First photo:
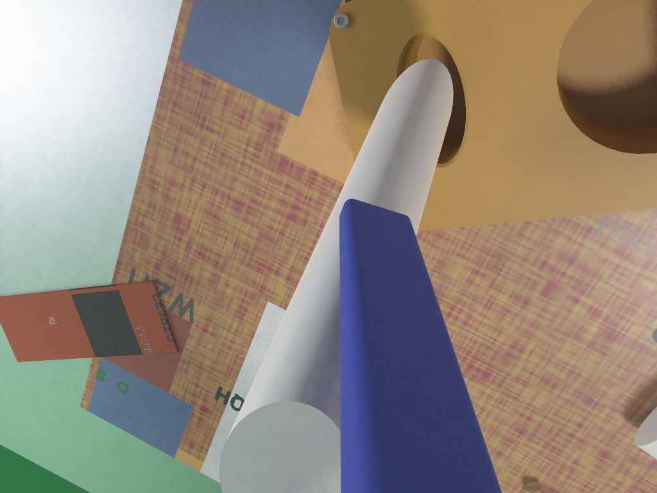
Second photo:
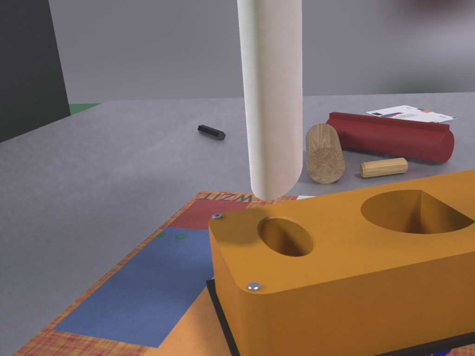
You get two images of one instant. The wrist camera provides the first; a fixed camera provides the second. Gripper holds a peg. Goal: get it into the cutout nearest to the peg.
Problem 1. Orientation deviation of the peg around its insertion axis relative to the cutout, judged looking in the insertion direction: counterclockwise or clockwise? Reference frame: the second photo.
clockwise

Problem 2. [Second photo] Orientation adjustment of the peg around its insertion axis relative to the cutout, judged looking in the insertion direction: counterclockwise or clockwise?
counterclockwise

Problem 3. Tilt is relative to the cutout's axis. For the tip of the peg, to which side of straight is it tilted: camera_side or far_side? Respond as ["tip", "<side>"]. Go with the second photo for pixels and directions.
["tip", "far_side"]

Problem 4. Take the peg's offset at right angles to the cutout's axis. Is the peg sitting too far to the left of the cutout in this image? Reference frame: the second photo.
Yes
